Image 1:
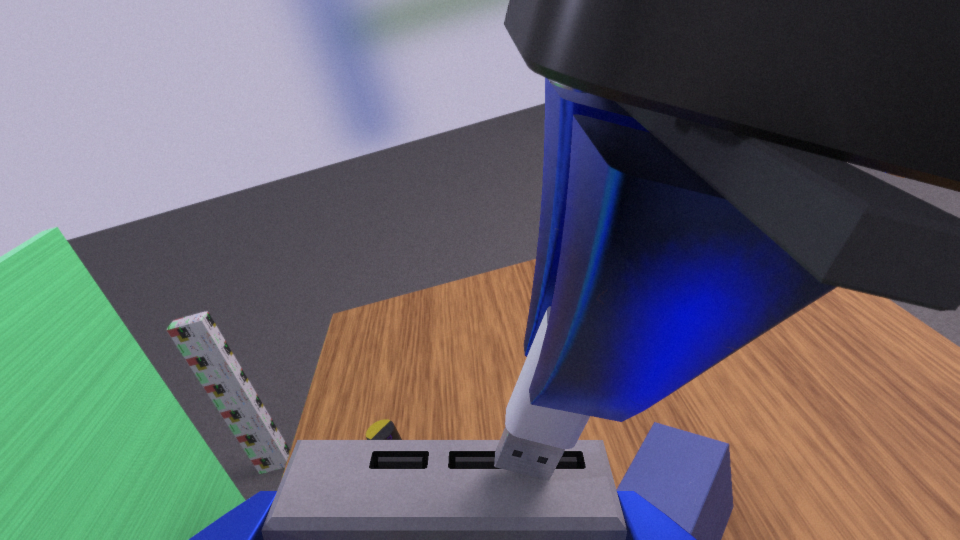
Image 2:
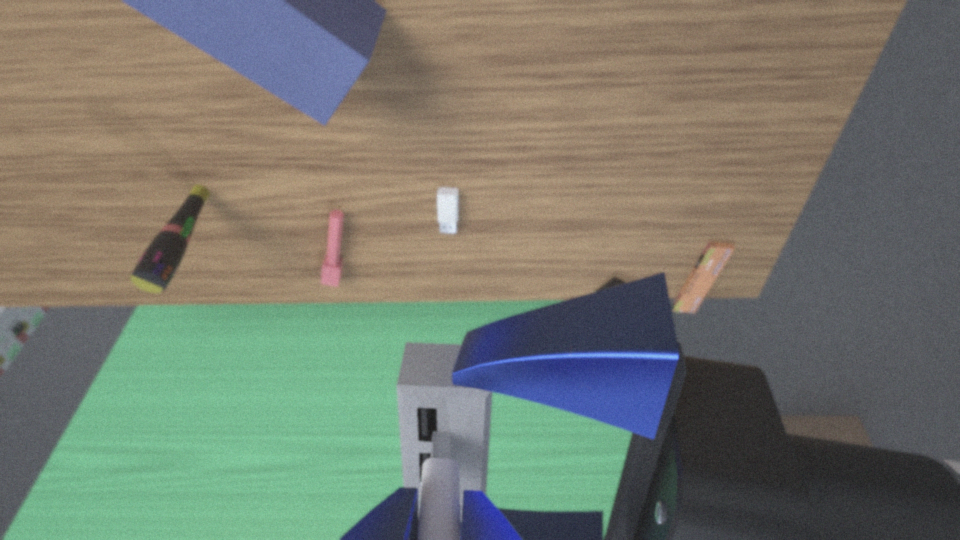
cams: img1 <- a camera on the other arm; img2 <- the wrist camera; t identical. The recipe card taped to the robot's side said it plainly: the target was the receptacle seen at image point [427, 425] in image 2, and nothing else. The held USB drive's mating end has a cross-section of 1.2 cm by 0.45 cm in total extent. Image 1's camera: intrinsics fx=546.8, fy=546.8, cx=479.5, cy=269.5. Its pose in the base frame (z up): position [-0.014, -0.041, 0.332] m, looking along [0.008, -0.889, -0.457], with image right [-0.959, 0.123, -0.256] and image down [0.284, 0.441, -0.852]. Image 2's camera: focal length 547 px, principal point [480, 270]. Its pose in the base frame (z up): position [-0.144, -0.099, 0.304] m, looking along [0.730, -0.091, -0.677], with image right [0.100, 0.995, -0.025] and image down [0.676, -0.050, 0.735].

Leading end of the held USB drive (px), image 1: [521, 465]
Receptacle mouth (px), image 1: [555, 459]
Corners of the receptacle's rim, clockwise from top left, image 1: [525, 450], [582, 450], [586, 468], [527, 468]
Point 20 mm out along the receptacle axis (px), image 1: [561, 387]
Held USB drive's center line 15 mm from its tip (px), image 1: [544, 417]
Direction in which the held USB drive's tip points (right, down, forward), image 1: [-0.26, 0.82, 0.51]
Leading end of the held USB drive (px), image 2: [439, 451]
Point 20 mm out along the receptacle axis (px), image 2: [417, 494]
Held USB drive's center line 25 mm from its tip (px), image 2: [438, 522]
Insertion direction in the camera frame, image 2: [0.03, -0.54, 0.84]
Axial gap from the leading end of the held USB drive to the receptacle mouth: 2 mm
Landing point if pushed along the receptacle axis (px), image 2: [440, 445]
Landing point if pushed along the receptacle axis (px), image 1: [521, 471]

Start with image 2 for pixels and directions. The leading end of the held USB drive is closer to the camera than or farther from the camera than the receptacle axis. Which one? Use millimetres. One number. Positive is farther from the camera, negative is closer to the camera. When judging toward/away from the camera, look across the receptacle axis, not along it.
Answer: +7

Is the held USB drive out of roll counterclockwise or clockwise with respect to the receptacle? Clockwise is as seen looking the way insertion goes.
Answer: Clockwise

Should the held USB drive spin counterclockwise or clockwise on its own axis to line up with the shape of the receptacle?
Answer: Counterclockwise

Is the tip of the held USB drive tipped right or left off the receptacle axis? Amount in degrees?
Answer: Left, 3 deg

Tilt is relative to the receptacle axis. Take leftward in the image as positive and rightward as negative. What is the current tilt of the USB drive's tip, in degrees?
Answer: 3°

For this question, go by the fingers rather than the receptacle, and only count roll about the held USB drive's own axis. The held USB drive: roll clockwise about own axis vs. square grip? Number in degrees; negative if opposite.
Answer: +4

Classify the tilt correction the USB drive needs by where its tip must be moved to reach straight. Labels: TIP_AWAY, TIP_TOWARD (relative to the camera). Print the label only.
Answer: TIP_TOWARD

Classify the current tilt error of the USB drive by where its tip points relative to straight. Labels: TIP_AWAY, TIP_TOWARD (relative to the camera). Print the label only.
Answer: TIP_AWAY
